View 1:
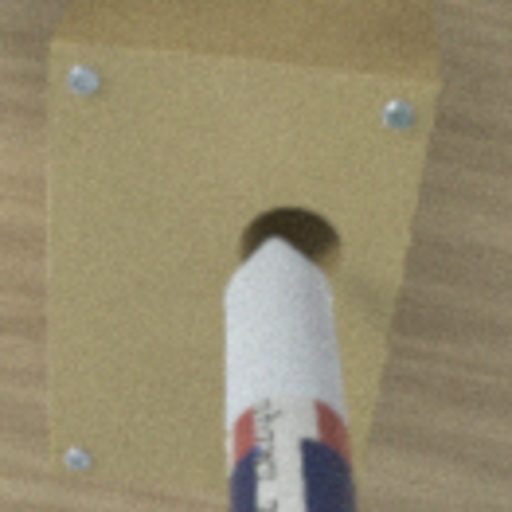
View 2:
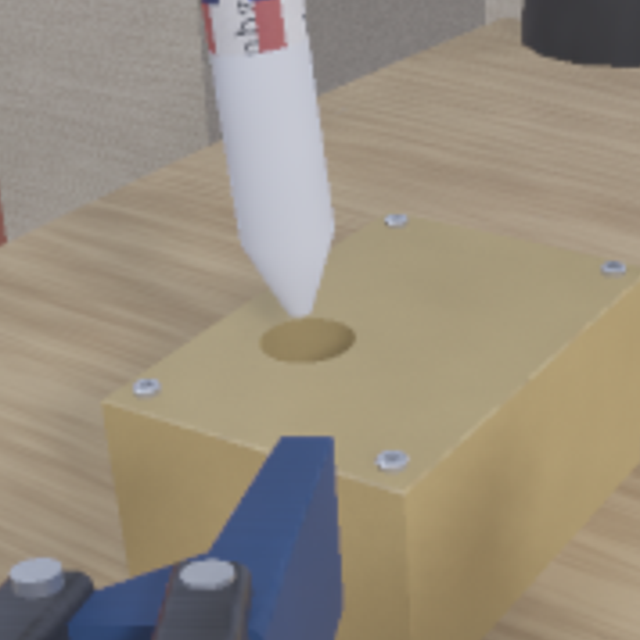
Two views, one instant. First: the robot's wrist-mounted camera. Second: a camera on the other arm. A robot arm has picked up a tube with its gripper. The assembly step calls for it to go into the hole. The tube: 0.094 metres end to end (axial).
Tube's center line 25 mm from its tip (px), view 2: (277, 171)
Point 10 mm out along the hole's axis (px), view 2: (303, 288)
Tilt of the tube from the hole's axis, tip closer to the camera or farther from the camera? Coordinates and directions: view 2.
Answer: Closer
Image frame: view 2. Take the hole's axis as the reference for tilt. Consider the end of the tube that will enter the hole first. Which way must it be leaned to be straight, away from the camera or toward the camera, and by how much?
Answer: Away from the camera, 3°
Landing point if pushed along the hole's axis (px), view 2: (302, 355)
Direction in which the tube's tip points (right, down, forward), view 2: [0.07, 0.84, 0.54]
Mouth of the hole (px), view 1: (290, 250)
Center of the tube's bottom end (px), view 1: (274, 249)
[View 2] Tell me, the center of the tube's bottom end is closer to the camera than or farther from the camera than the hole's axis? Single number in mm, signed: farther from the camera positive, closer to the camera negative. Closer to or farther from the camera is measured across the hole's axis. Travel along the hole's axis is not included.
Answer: -5.5
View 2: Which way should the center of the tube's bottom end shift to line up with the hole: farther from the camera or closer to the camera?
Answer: Farther
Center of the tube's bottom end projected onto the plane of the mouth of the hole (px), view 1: (278, 222)
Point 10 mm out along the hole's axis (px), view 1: (287, 283)
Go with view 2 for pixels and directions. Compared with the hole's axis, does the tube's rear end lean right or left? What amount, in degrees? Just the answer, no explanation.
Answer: 5° left
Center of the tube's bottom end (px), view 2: (299, 312)
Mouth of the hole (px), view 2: (307, 340)
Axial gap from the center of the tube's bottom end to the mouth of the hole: 8.3 mm
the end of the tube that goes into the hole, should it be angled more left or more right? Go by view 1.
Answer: right
